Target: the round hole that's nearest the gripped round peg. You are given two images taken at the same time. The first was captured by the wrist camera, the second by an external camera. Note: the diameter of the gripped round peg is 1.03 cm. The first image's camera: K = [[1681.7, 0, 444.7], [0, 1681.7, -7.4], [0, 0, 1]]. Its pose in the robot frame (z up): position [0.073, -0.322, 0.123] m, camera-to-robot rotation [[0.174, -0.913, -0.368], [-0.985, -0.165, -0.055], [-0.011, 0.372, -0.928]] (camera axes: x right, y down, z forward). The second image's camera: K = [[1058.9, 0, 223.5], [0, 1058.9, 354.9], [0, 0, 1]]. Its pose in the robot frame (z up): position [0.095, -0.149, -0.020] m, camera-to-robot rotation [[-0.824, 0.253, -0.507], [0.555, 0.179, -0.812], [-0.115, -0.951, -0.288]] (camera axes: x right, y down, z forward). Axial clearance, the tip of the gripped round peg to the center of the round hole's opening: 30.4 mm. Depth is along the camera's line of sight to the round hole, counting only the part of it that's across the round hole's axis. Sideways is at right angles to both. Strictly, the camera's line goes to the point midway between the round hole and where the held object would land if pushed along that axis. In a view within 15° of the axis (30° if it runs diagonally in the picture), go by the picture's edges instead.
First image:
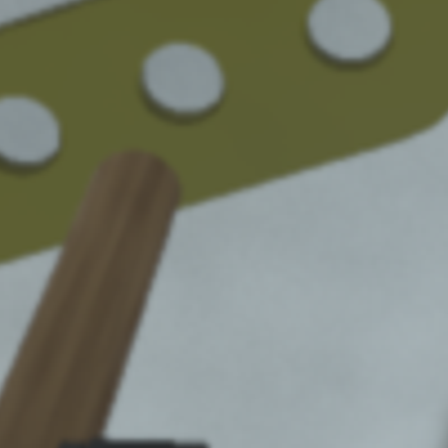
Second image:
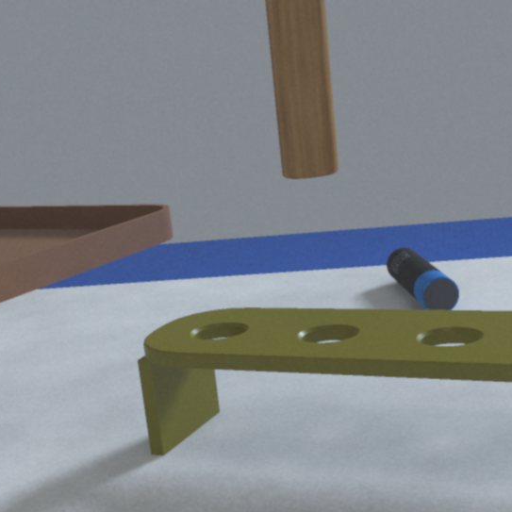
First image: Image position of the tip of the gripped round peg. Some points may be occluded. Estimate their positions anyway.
(137, 188)

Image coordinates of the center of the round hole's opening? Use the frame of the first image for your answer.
(180, 84)

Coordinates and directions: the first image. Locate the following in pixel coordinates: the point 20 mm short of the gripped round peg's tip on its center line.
(101, 281)

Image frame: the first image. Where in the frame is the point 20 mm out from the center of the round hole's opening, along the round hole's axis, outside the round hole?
(154, 154)

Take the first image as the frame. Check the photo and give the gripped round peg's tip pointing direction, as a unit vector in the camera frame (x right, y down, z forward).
[0.01, -0.37, 0.93]

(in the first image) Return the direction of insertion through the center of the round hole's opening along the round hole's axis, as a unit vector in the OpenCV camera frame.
[0.01, -0.37, 0.93]

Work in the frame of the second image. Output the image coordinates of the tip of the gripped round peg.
(310, 174)

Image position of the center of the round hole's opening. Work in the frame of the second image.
(328, 333)

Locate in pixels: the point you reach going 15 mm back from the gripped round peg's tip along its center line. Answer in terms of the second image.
(302, 89)

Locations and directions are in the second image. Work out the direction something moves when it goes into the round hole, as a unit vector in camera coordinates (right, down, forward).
[0.11, 0.95, 0.29]

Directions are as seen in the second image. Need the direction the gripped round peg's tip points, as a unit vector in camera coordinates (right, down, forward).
[0.11, 0.95, 0.29]

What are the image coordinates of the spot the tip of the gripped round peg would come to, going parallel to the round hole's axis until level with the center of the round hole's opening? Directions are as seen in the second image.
(325, 334)

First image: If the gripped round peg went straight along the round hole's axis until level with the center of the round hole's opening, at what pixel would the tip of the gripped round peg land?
(179, 76)

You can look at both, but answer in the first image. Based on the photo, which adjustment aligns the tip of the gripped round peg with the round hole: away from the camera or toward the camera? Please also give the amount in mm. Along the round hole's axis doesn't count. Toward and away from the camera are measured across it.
1.0 mm away

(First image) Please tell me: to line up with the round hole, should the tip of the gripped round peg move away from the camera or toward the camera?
Away

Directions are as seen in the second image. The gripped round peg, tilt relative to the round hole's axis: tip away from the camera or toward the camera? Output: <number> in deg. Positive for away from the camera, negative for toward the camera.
0

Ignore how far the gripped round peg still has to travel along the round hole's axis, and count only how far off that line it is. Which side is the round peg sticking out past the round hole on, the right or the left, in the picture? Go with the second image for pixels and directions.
left

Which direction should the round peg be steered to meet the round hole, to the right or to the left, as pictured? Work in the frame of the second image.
It should be steered to the right.
